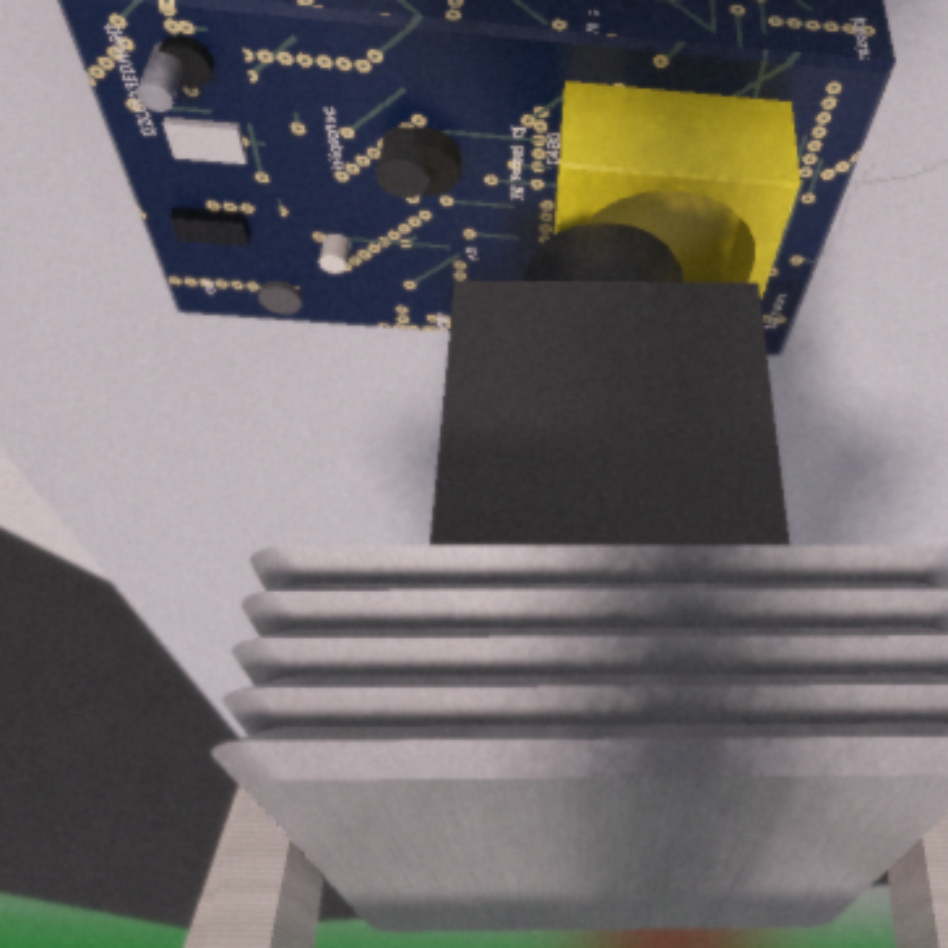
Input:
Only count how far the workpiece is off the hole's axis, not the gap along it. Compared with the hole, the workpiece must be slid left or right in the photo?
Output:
Right

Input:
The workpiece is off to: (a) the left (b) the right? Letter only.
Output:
a

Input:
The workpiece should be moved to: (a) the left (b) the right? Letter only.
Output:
b

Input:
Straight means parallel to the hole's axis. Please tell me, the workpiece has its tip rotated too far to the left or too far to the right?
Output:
Too far to the left.

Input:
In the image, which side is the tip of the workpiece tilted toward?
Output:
Left

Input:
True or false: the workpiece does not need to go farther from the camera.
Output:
False

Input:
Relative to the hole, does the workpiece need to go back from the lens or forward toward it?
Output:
Back from the lens, 2 mm.

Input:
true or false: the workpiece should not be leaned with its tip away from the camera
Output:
true

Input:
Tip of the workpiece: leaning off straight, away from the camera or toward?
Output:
Away

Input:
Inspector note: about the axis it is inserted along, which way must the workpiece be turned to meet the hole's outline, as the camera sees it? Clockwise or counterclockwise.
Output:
clockwise
